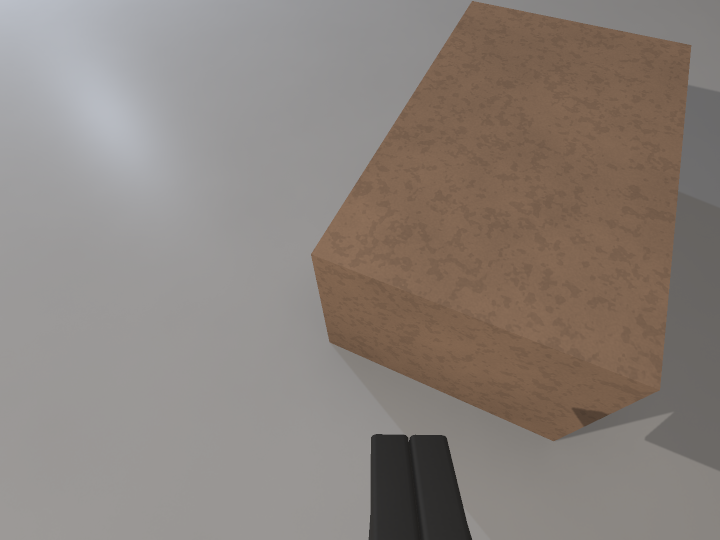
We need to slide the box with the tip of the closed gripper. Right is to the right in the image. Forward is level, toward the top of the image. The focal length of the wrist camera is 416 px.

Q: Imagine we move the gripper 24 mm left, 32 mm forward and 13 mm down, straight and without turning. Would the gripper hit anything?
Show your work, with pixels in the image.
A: Path of the gripper's tip: (407, 466) to (327, 364)
Height above the table: 69 mm to 56 mm
Nothing is in the way.
Answer: No.

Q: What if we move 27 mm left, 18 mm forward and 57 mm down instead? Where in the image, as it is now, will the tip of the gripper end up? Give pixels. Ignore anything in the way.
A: (327, 435)

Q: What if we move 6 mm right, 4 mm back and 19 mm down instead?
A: (424, 490)

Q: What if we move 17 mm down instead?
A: (402, 473)

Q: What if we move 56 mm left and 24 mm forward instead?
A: (213, 375)
